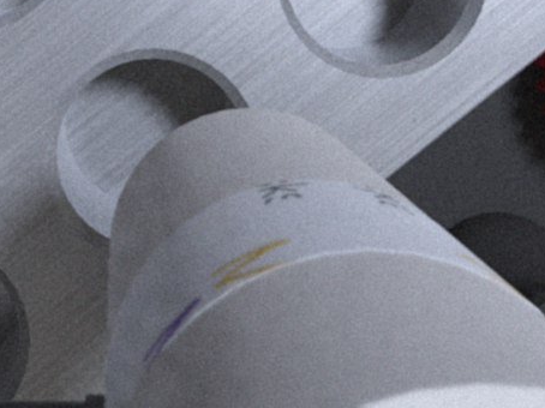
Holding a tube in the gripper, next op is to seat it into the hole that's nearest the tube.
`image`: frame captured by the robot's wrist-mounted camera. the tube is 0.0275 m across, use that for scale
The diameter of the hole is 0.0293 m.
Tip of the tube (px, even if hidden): (247, 242)
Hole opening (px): (152, 156)
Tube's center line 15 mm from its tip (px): (274, 304)
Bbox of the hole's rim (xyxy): [55, 60, 248, 251]
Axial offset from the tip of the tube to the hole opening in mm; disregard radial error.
Can't tell exactly when looking along the axis: about 42 to 56 mm. A look from the side would settle it.
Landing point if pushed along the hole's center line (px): (202, 143)
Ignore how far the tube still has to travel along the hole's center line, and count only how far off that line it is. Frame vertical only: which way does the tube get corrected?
Toward the bottom
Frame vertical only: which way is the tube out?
Toward the top
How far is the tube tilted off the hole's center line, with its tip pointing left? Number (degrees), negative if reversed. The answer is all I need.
0
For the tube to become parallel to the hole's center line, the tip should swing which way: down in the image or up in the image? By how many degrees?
0°
